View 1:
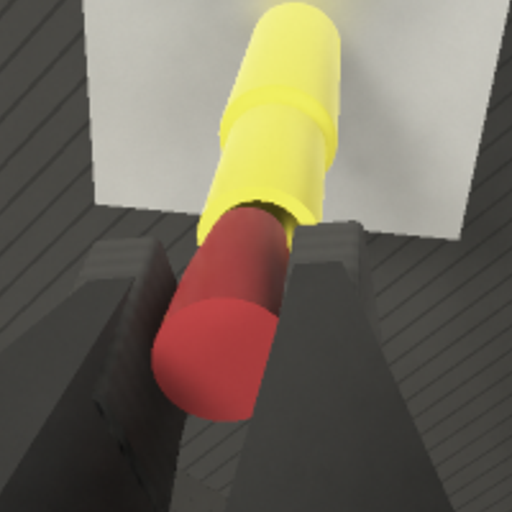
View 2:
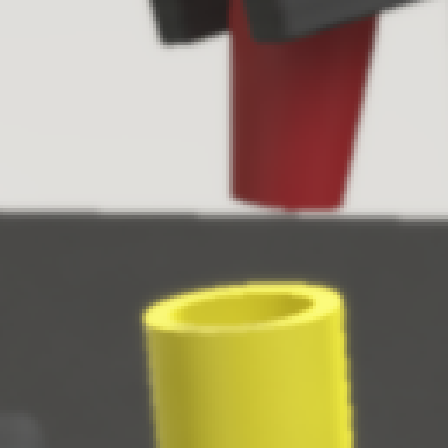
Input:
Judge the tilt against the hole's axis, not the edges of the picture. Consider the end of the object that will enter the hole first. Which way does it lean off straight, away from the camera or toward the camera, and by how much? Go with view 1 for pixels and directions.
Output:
Away from the camera, 10°
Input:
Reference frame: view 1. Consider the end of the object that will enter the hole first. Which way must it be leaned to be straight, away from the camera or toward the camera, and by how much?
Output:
Toward the camera, 10°
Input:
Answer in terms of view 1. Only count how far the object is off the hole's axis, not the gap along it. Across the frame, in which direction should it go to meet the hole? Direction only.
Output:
right
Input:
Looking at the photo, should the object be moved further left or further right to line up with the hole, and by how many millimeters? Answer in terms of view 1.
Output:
Further right, 1.5 mm
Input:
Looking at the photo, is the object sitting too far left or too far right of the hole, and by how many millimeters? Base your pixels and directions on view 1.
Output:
Too far left, 1.5 mm
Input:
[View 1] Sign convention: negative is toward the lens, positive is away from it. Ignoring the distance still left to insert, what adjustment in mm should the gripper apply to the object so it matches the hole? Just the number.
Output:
5.2
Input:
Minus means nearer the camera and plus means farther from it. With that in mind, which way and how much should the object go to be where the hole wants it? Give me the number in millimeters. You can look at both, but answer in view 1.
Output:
+5.2 mm
